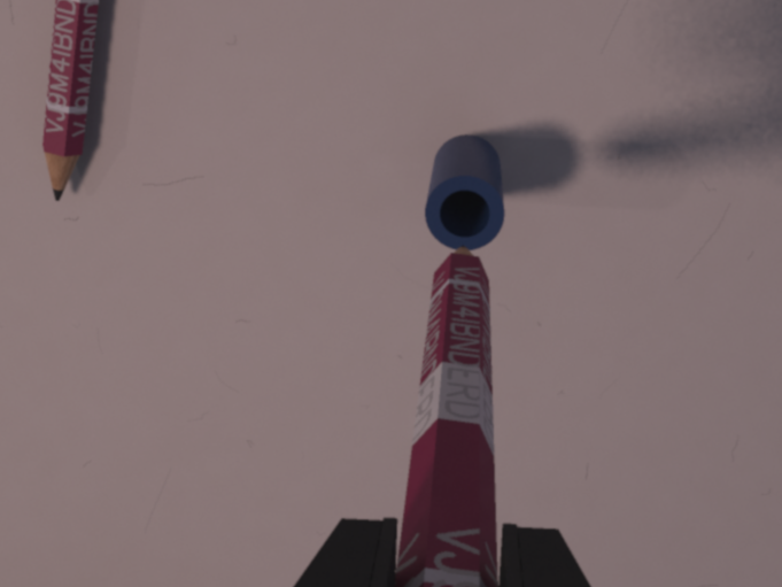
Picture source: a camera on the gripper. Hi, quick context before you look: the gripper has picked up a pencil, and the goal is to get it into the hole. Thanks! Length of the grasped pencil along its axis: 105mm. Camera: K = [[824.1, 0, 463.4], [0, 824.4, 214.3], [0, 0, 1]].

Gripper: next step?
It's lined up and straight, so guide it straight in.
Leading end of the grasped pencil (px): (463, 247)
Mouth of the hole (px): (464, 213)
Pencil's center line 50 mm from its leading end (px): (456, 383)
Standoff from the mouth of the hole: 19.9 mm
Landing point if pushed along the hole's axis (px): (464, 213)
